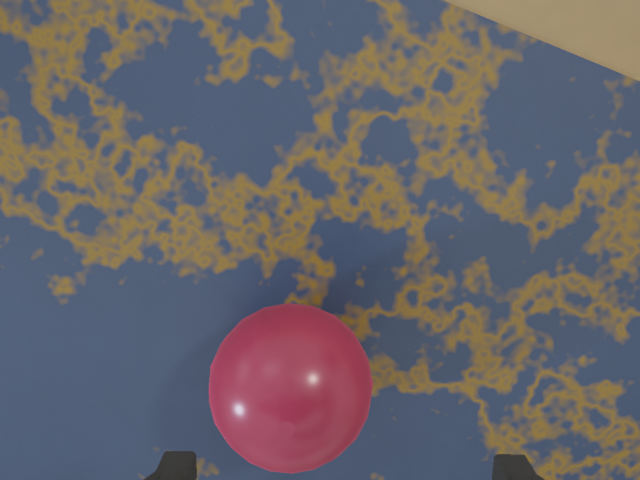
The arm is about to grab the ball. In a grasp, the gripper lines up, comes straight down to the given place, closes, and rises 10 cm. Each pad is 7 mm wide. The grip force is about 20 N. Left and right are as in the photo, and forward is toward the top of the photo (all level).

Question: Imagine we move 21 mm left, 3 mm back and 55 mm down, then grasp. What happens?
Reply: It's held firmly, and lifts cleanly.
